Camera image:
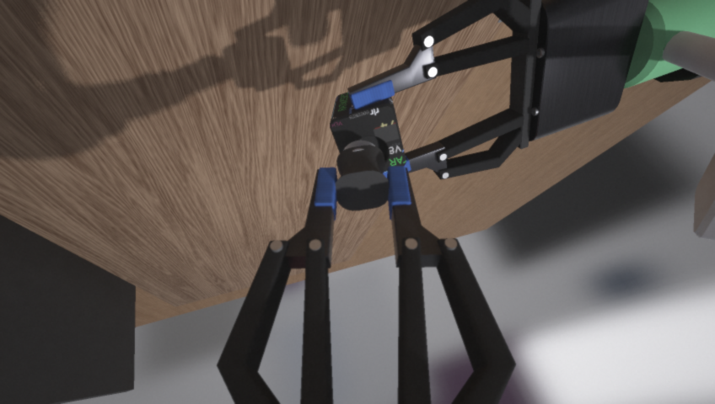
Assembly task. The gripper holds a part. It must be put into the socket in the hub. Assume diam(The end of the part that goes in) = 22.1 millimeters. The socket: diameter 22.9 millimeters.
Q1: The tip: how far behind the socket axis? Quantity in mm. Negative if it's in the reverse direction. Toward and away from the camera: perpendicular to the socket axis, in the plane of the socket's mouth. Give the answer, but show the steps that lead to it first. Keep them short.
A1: Tip at x=360, y=156, socket at x=369, y=154
Gap along the axis ≈ 8.2 mm
Pushed straight in, it lands at x=360, y=150
Its miss has a component of 4.1 px toward the viewer
Scale that way ≈ 1.48 px/mm
Offset = 4.1 / 1.48 = 2.8 mm
Final answer: -2.8

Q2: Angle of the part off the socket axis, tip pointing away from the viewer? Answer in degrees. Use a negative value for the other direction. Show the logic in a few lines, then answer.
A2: Tip at x=360, y=156
30 mm back along its center line: x=362, y=186
If it were straight, that would be at x=360, y=186
The difference has a component of 0.3 px away from the viewer
At about 1.65 px/mm, that's 0.3 / 1.65 = 0.2 mm
Its rear end leans asin(0.2 / 30) = 0° that way
Final answer: 0

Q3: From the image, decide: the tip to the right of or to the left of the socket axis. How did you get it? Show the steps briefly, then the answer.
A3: Tip at x=360, y=156, socket at x=369, y=154
Gap along the axis ≈ 8.2 mm
Pushed straight in, it lands at x=360, y=150
Its miss has a component of 9.1 px to the left
Scale that way ≈ 1.65 px/mm
Offset = 9.1 / 1.65 = 5.5 mm
Final answer: left

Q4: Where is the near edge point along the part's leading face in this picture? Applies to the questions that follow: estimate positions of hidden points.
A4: x=360, y=140

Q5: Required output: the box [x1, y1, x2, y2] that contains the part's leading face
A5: [342, 140, 378, 172]

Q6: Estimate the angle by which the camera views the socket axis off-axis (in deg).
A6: 28°

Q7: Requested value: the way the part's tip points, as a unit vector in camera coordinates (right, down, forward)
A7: [-0.01, -0.62, 0.78]

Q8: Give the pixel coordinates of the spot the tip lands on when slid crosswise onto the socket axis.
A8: x=370, y=160

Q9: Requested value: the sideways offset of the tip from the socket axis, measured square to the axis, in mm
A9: 6.2 mm

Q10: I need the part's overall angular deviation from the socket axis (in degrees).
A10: 2°
